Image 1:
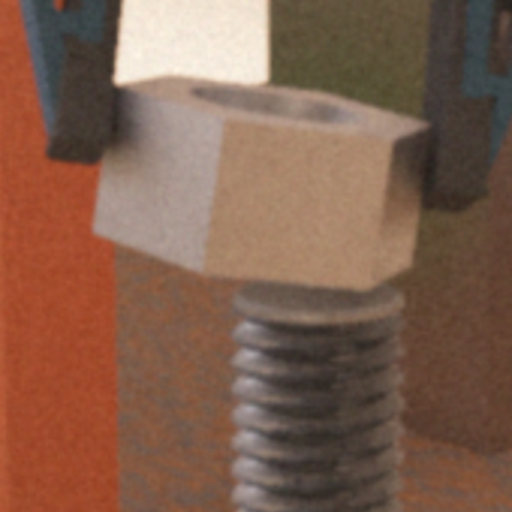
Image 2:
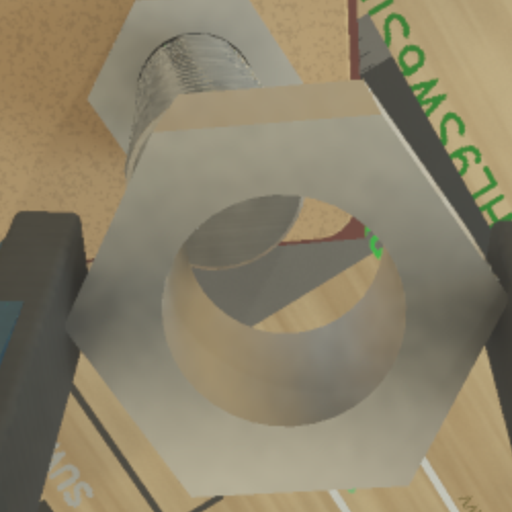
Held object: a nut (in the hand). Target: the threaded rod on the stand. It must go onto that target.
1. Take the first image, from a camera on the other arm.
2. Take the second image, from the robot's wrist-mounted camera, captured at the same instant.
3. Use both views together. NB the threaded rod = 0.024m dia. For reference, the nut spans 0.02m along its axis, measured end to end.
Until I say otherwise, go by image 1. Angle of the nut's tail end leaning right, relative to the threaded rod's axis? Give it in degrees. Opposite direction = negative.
8

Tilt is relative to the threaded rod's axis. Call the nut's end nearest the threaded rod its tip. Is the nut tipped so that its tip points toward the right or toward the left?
Its tip points toward the left.

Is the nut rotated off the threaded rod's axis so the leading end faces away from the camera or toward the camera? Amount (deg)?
toward, 1 degree

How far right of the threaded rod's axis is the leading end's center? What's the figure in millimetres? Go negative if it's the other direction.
-9

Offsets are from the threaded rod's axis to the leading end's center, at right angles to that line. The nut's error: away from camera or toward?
Away from the camera.

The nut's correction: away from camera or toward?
Toward the camera.
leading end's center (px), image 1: [255, 251]
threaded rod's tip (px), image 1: [318, 292]
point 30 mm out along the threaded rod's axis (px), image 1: [320, 72]
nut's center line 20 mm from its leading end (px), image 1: [277, 107]
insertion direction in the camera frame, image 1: [-0.04, 0.97, 0.24]
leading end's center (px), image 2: [283, 240]
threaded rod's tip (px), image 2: [217, 184]
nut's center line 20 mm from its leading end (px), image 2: [283, 311]
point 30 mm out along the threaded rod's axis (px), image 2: [238, 278]
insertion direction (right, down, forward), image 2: [-0.09, -0.13, 0.99]
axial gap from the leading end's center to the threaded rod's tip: 5 mm
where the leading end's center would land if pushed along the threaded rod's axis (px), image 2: [278, 227]
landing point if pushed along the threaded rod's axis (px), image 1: [255, 283]
